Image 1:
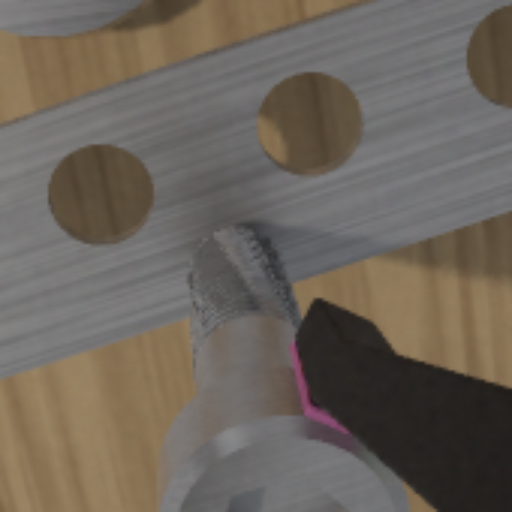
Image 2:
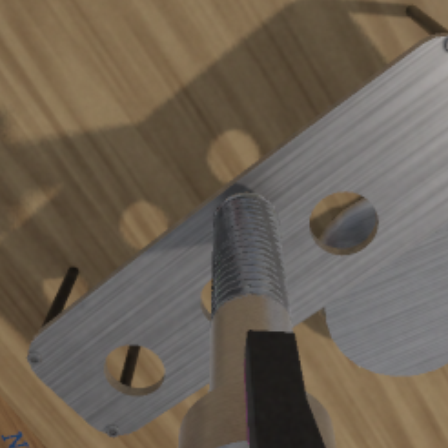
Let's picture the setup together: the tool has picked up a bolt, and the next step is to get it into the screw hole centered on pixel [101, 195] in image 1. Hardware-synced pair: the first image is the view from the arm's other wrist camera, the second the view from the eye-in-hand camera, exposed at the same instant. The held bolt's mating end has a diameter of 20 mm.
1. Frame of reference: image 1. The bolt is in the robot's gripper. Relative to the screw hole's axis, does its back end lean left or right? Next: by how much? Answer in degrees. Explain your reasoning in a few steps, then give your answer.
Leading end at (236, 273)
50 mm back along its center line: (252, 360)
If it were straight, that would be at (256, 382)
The difference has a component of 3.4 px left
At about 6.07 px/mm, that's 3.4 / 6.07 = 0.6 mm
Its back end leans asin(0.6 / 50) = 1° that way, so its leading end points right
Answer: 1 degree left
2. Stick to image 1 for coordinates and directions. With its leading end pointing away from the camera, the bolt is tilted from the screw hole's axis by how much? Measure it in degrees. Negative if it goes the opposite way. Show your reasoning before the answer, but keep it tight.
If it were straight, the bolt would be seen about 22° from end-on
It's seen about 17° from end-on
Its back end leans 22 - 17 = 5° toward the camera, so its leading end points away from the camera
Answer: 5
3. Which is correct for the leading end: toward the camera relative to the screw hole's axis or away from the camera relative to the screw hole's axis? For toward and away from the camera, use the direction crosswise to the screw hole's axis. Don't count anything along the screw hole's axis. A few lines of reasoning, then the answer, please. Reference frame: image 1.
Image 1: leading end at (236, 273), screw hole at (101, 195)
Image 2: leading end at (246, 220), screw hole at (343, 224)
Let g be the gap along the axis, d the offset away from image 1's camera, and s the offset to the right in image 1
s ≈ 26.1 mm
In image 1 it looks 12.9 mm out along the axis: 0.31 g + 0.94 d - 0.15 s = 12.9
In image 2 it looks -7.5 mm out along the axis: 0.41 g - 0.9 d + 0.13 s = -7.5
Solving: g = 7.4 mm, d = 15.5 mm
Answer: away
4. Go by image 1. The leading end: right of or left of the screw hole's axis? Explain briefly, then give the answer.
Leading end at (236, 273), screw hole at (101, 195)
Gap along the axis ≈ 7.7 mm
Pushed straight in, it lands at (233, 259)
Its miss has a component of 128.5 px right
Scale that way ≈ 4.91 px/mm
Offset = 128.5 / 4.91 = 26.2 mm
Answer: right
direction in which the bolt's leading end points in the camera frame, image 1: [-0.01, -0.28, 0.96]
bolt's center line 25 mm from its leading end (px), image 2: (248, 263)
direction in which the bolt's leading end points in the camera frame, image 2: [0.01, -0.56, 0.83]
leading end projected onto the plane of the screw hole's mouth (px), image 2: (246, 210)
